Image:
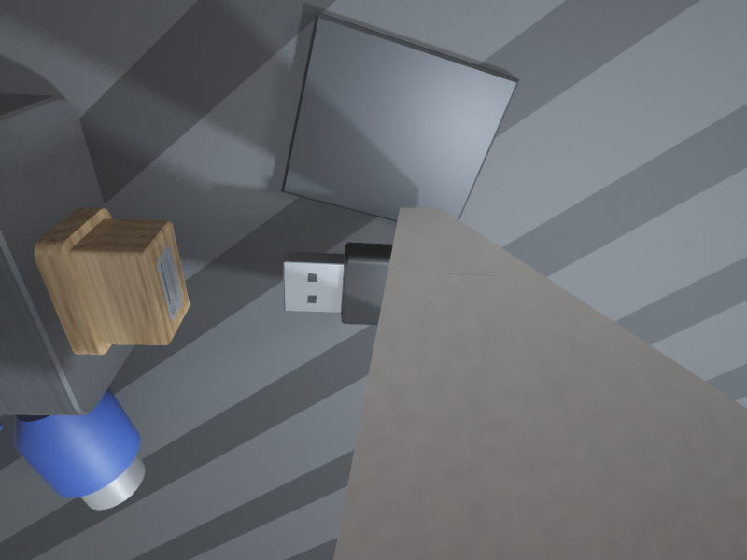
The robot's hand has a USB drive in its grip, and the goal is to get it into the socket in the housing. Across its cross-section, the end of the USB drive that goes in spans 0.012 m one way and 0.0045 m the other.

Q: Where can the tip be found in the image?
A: (284, 281)
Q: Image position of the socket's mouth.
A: (170, 283)
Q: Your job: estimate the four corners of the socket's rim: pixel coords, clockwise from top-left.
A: (168, 250), (180, 301), (172, 314), (159, 263)
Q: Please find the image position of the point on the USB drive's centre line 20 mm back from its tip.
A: (381, 285)
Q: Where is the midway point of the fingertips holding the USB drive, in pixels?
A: (414, 270)
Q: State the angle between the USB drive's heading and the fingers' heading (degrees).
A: 94°
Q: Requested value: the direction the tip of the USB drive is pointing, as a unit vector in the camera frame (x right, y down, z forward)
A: [-0.99, -0.04, -0.11]
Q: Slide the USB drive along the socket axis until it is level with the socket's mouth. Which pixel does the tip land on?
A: (173, 278)
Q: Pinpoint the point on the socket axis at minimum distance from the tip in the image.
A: (283, 285)
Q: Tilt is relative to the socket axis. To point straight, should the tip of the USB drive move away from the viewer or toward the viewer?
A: away
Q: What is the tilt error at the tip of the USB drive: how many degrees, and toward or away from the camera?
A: 4° toward the camera
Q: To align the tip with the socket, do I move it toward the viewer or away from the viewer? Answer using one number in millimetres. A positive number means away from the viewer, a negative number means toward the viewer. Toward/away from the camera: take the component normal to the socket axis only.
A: -1.3
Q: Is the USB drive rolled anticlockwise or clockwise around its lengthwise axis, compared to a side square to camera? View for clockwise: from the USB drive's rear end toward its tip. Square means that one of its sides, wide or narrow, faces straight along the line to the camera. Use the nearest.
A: Anticlockwise
